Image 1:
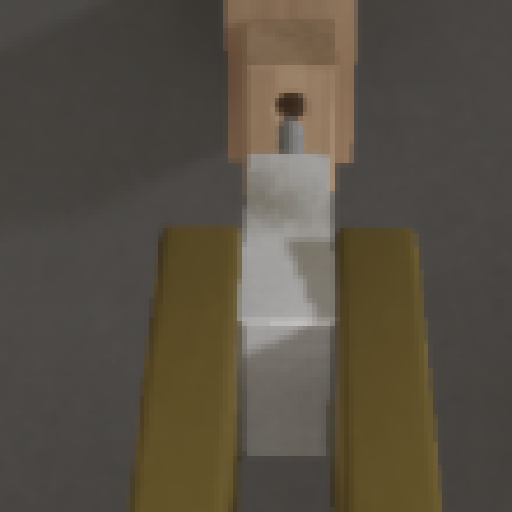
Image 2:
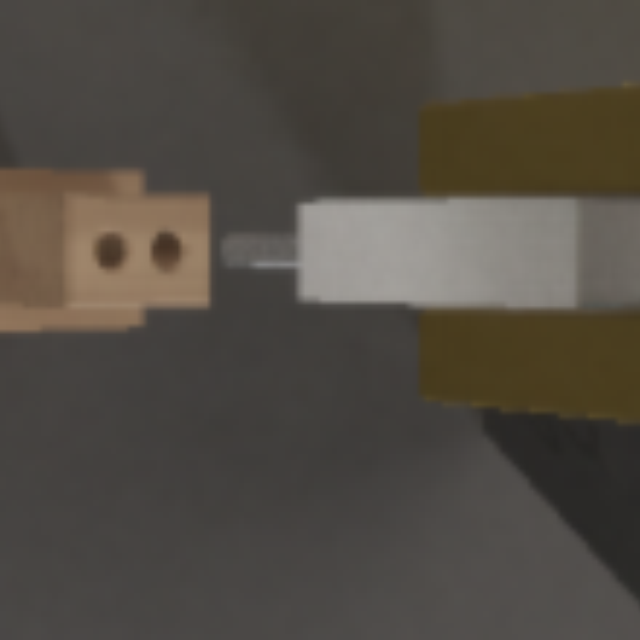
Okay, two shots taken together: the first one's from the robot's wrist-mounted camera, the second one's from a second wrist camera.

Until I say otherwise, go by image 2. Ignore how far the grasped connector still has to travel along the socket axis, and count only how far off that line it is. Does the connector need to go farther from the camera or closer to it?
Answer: Closer to the camera, by 2.7 mm.

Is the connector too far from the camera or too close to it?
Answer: Too far from the camera, by 2.7 mm.

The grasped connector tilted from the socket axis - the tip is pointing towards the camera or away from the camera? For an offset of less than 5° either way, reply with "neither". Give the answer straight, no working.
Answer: neither

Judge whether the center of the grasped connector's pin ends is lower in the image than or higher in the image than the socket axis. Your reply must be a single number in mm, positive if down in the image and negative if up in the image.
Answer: -0.1

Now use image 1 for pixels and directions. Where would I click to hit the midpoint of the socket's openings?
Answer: (290, 134)

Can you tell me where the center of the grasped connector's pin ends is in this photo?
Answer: (289, 156)

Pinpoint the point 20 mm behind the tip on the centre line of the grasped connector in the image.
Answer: (287, 288)

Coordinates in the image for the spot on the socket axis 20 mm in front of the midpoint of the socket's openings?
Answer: (288, 252)

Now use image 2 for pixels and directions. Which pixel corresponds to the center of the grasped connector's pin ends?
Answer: (259, 250)

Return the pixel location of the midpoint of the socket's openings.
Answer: (141, 250)

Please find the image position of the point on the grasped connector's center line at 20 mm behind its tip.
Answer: (478, 251)

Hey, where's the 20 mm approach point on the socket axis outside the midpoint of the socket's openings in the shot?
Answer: (337, 251)

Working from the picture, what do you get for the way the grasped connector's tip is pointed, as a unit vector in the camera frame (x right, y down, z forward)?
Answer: [-0.57, 0.01, 0.82]

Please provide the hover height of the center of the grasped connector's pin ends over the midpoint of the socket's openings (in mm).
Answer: 9.5

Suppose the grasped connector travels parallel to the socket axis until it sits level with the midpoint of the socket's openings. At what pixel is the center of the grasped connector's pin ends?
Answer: (171, 250)

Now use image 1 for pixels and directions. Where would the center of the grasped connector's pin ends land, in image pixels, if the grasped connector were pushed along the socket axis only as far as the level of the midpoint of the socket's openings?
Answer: (290, 106)

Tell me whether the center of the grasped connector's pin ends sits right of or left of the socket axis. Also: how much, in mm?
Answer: 0.0 mm

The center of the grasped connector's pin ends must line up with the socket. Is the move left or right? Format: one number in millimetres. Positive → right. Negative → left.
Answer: 0.0
